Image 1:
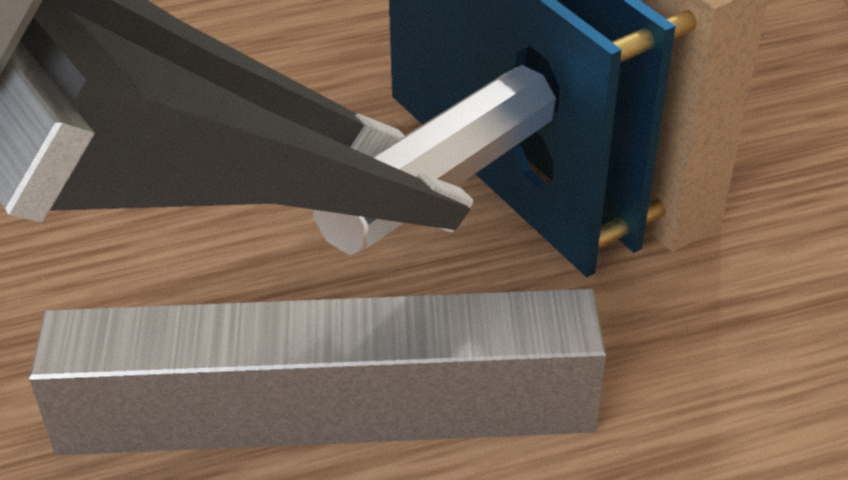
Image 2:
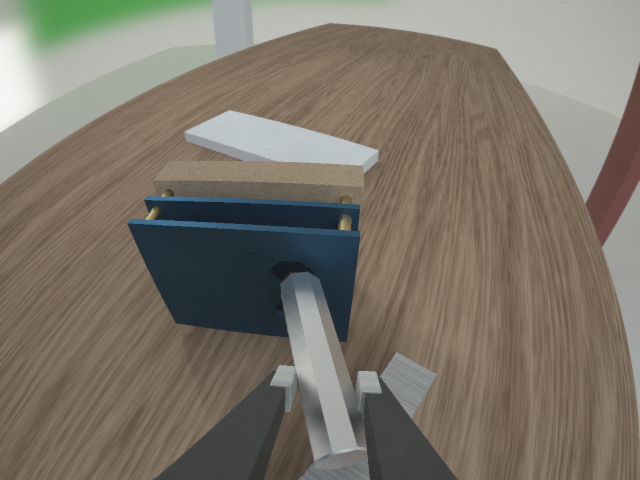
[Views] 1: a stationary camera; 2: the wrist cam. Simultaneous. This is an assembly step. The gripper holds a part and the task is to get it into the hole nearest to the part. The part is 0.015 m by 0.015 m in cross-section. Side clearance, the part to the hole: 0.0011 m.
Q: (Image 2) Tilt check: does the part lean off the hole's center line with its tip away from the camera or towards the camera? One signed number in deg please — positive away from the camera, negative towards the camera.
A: +10

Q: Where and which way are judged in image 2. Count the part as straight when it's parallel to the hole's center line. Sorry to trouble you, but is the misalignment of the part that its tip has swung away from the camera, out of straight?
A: Yes

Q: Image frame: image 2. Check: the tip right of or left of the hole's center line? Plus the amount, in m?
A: Right, 0.0037 m

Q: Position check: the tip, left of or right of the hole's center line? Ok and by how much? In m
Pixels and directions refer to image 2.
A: Right, 0.0037 m
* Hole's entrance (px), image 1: (536, 81)
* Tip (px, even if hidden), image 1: (529, 95)
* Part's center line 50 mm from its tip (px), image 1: (396, 183)
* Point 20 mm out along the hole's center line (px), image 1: (470, 110)
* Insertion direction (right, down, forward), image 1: [0.83, -0.40, 0.39]
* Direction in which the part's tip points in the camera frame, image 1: [0.63, -0.45, 0.63]
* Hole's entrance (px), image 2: (292, 276)
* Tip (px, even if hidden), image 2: (299, 286)
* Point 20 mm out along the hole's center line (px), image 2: (284, 317)
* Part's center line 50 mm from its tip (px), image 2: (328, 401)
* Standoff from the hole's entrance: 0.0052 m
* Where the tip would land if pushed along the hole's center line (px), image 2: (301, 276)
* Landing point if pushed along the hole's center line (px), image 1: (546, 88)

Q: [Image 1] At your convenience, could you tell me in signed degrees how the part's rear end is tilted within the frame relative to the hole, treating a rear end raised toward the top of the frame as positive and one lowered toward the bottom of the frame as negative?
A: -7°

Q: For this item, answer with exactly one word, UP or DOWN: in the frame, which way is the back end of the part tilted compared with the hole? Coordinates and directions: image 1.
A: DOWN

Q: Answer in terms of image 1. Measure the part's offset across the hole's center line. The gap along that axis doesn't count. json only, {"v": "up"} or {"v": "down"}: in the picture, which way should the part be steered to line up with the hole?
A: {"v": "up"}
